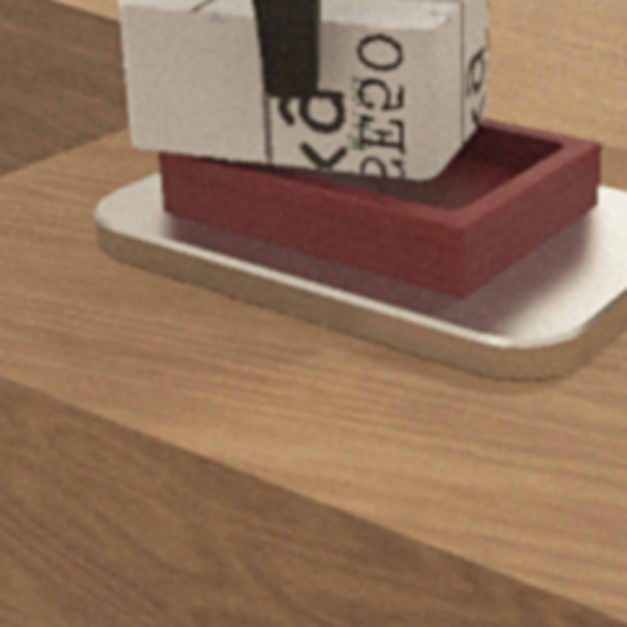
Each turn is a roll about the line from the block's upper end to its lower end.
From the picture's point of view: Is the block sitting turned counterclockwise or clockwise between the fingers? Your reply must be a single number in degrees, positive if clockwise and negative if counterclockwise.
12
